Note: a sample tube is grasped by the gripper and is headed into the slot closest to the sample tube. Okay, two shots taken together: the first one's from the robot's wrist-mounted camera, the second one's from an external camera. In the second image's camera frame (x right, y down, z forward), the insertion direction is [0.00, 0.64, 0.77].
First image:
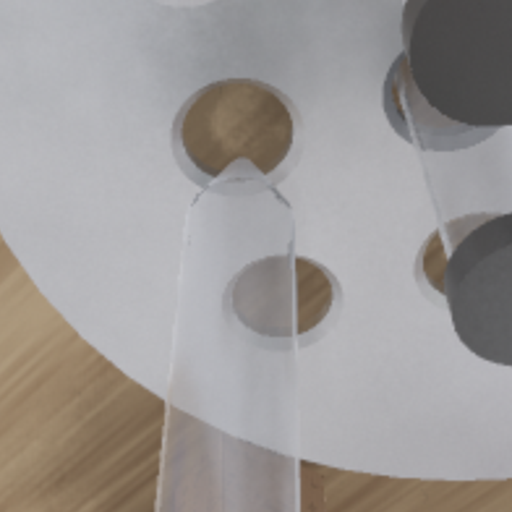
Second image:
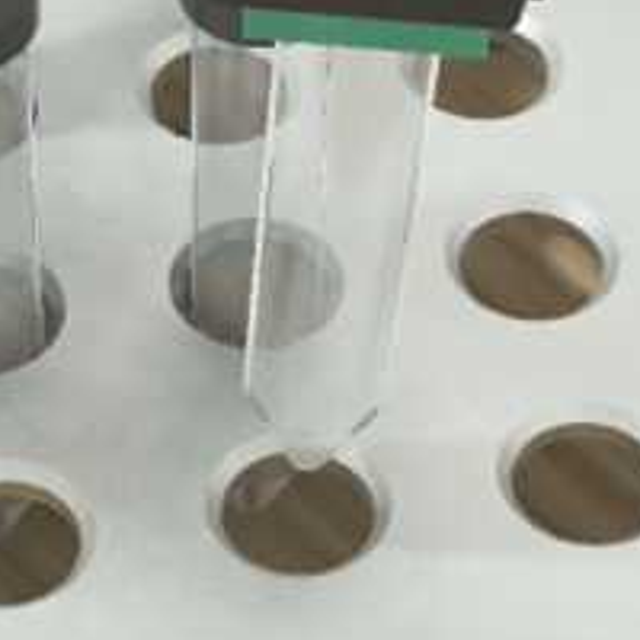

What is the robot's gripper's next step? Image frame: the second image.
Swing the sample tube's tail end 2.7° left and 3.2° away from the camera, pivoting on its leading end. Then push it straight in.
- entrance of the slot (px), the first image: (237, 139)
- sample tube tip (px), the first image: (242, 168)
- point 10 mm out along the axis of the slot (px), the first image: (239, 172)
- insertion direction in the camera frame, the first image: [-0.01, -0.59, 0.81]
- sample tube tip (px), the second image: (306, 456)
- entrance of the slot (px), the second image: (298, 502)
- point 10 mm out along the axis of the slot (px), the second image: (300, 447)
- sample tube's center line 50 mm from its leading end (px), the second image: (342, 169)
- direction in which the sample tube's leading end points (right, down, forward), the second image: [-0.04, 0.59, 0.81]
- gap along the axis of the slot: 0.0079 m
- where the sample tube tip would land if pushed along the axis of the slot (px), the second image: (304, 499)
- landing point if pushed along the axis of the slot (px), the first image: (240, 143)
